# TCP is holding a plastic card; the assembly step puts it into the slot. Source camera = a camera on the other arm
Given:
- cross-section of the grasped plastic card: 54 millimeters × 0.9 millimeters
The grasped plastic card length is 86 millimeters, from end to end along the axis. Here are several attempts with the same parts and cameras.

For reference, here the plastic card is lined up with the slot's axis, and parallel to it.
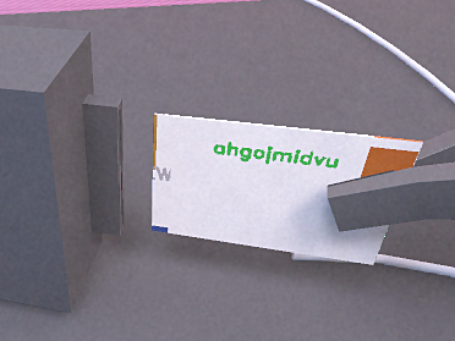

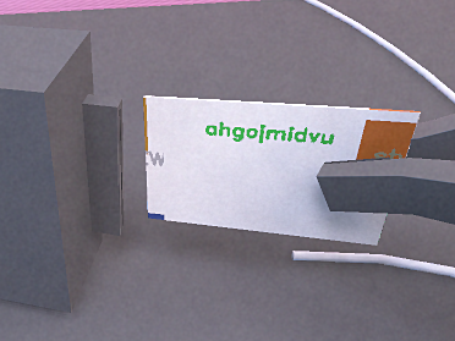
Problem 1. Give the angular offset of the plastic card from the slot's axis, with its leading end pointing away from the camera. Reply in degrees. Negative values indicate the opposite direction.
2

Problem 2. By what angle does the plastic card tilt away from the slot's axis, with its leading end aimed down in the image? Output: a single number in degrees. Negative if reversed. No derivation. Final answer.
2

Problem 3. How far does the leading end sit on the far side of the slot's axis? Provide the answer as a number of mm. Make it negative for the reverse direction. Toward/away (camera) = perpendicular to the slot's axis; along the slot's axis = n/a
-3.9
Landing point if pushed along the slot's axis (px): (121, 158)
